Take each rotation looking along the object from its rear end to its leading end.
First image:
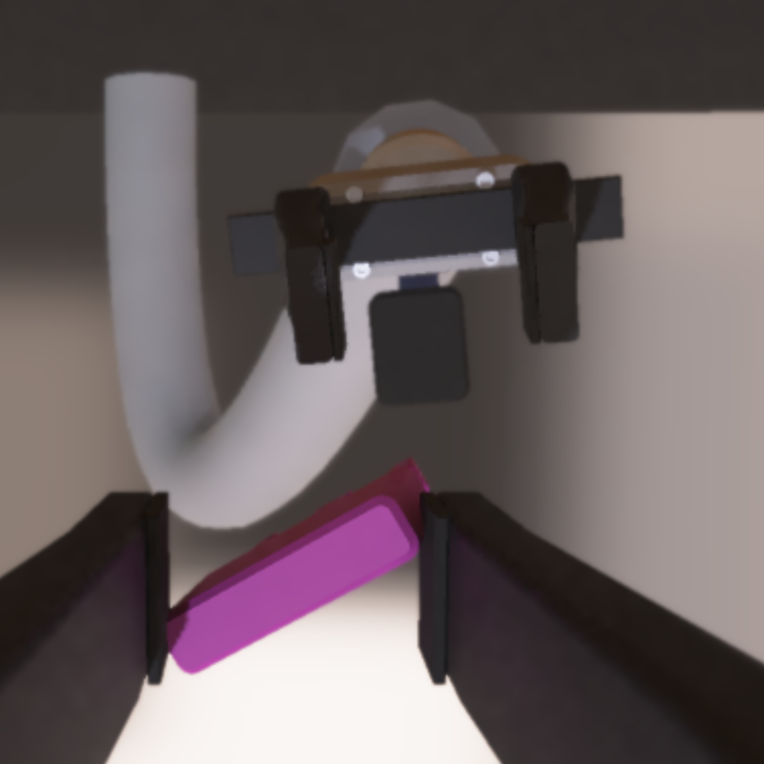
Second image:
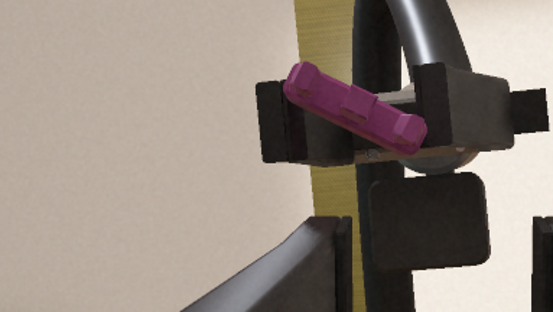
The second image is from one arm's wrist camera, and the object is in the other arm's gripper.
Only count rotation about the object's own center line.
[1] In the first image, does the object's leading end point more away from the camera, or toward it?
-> away

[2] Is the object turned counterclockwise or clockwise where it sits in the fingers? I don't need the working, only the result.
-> counterclockwise

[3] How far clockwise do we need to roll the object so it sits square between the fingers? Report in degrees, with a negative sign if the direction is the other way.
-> 31.5
